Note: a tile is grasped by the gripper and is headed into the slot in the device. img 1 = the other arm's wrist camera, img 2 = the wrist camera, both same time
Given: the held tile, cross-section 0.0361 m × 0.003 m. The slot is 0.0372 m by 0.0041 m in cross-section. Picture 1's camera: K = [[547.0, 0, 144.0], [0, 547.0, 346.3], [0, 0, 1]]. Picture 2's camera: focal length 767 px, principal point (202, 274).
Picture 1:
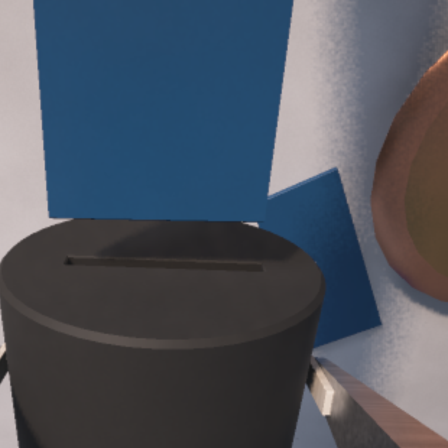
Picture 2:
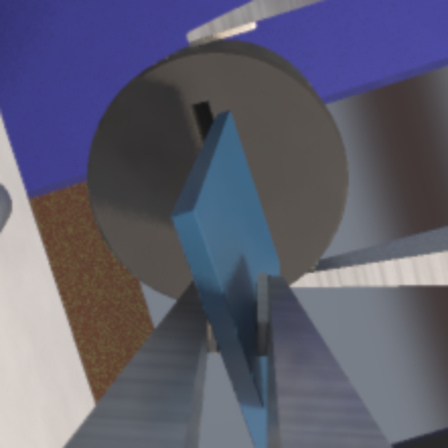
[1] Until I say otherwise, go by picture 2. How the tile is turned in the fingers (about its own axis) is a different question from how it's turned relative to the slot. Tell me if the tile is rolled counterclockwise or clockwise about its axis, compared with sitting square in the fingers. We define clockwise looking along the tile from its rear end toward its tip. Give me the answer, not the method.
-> counterclockwise
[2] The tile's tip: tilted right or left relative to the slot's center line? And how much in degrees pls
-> right, 1°
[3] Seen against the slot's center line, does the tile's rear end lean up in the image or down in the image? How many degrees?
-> down, 1°
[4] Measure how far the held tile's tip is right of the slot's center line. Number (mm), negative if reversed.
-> 6.5
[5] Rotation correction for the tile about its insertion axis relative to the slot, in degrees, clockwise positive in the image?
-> +2
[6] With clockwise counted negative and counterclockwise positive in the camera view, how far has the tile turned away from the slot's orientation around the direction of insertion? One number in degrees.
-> +2°
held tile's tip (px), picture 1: (156, 218)
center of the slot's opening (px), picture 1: (164, 263)
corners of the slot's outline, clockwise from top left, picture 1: (68, 255), (261, 262), (264, 271), (64, 264)
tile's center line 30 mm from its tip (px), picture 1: (162, 10)
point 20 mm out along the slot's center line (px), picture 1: (169, 154)
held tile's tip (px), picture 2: (249, 191)
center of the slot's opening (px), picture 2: (222, 180)
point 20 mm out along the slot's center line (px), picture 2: (218, 201)
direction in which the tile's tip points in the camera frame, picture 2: [0.08, -0.34, 0.94]
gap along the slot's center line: 10.8 mm
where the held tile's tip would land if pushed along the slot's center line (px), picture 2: (249, 180)
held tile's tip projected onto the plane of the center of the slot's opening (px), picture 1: (154, 276)
